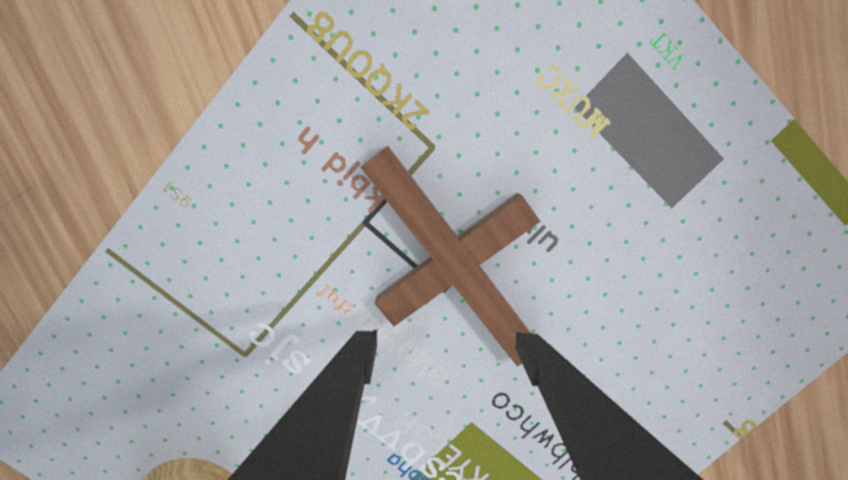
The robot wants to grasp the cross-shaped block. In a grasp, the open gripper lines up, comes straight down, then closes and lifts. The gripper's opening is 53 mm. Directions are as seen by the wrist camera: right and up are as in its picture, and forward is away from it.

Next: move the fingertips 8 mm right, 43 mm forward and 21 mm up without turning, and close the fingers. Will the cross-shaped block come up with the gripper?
No.
